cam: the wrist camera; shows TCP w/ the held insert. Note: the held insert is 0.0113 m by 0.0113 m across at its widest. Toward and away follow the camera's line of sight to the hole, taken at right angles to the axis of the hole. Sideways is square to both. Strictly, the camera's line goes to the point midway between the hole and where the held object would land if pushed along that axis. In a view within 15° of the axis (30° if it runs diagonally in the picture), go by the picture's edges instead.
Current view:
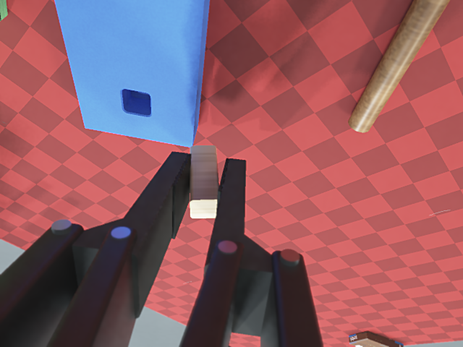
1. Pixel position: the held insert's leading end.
[203, 155]
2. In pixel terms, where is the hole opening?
[136, 103]
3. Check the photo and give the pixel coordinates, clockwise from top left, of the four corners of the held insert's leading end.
[189, 145], [216, 145], [215, 163], [190, 164]
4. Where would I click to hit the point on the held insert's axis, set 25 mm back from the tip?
[204, 199]
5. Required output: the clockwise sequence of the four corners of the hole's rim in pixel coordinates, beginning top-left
[120, 88], [150, 94], [151, 116], [123, 111]
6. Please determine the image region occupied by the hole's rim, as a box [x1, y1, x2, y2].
[120, 88, 151, 116]
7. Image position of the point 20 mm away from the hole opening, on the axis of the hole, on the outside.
[120, 136]
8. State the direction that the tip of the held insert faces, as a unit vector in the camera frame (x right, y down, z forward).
[-0.07, -0.73, 0.68]
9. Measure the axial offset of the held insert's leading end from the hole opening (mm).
7 mm
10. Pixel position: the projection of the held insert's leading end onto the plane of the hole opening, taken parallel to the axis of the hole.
[205, 144]
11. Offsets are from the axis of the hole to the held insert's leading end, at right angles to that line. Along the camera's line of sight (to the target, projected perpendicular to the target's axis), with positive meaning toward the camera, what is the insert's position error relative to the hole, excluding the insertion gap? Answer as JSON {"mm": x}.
{"mm": -9}
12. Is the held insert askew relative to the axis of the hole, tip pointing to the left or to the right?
left
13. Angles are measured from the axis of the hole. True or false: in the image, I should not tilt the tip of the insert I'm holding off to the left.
True
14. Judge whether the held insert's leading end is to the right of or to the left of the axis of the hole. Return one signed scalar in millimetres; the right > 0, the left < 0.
33
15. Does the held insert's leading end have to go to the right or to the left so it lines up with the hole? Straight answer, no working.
left
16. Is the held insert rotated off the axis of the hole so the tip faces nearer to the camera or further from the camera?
further
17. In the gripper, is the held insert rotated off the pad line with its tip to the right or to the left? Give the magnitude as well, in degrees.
left, 11°
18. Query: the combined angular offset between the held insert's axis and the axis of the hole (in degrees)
11°
